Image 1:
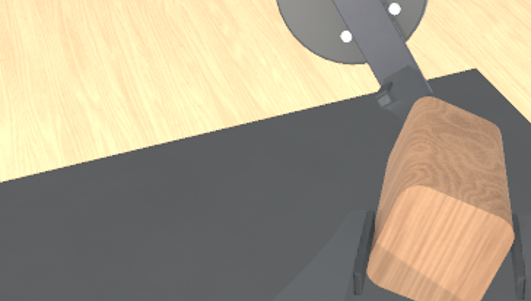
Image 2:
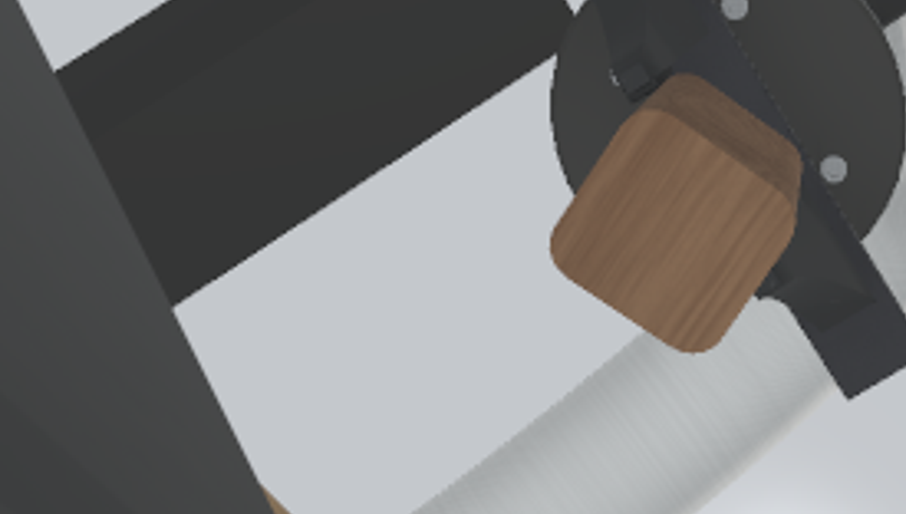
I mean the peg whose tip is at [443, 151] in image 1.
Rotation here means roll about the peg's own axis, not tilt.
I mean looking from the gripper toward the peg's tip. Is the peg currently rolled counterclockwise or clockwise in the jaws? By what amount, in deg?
23° clockwise

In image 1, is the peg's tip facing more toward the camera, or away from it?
Away

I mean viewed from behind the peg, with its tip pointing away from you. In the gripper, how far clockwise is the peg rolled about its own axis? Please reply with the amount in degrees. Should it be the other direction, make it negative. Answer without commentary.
23
